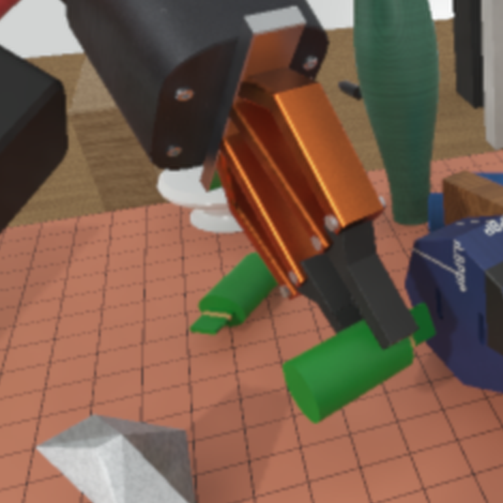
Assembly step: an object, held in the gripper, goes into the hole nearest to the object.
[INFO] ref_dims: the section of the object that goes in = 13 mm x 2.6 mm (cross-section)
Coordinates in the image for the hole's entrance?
(438, 303)
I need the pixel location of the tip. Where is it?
(429, 318)
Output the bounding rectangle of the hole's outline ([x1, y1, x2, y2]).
[434, 286, 442, 320]
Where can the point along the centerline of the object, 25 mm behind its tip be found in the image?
(373, 351)
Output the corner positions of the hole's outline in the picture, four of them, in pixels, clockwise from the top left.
(434, 286), (440, 289), (442, 320), (437, 317)
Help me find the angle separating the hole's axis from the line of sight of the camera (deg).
59 degrees
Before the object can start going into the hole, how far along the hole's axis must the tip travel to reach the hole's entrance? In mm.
6.3 mm
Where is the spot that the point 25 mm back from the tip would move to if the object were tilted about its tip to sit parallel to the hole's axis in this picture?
(370, 349)
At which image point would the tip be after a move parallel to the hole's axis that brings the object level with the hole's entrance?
(442, 311)
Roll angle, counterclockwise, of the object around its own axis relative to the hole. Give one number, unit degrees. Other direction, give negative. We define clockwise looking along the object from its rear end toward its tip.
20
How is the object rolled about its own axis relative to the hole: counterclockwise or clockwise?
Counterclockwise
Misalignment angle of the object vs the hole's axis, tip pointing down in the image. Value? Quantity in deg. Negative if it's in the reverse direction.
-2
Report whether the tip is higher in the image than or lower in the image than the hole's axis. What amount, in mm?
Lower, 3.0 mm
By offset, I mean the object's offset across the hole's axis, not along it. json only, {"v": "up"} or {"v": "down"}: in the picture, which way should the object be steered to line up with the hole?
{"v": "up"}
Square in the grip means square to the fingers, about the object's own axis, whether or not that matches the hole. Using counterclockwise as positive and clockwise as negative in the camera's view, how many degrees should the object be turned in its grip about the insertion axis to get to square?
+25°
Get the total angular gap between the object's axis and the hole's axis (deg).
3 degrees
